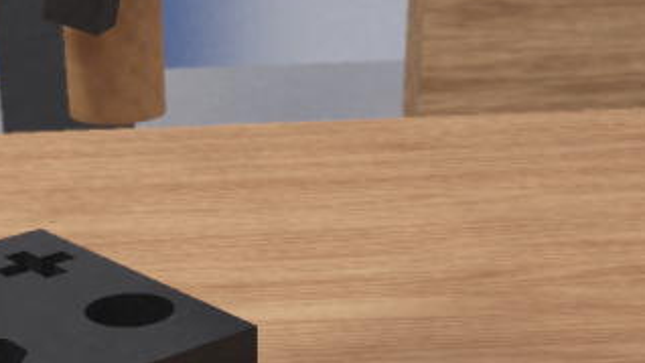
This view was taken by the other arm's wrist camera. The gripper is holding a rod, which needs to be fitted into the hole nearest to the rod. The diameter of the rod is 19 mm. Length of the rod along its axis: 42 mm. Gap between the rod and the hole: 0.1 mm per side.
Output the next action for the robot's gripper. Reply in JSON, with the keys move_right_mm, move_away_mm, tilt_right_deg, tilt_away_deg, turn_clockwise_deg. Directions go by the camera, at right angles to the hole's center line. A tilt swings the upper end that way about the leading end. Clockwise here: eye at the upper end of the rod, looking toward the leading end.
{"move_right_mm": 0.1, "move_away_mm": 0.0, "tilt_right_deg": 0, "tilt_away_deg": 0, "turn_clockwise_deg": 0}
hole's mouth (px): (129, 309)
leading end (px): (118, 112)
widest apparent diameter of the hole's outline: 90 px
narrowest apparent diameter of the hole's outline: 34 px
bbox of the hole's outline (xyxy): [84, 293, 174, 327]
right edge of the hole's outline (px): (174, 307)
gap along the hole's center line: 0.042 m
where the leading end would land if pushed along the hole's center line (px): (129, 309)
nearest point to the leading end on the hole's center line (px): (118, 112)
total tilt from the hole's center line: 0°
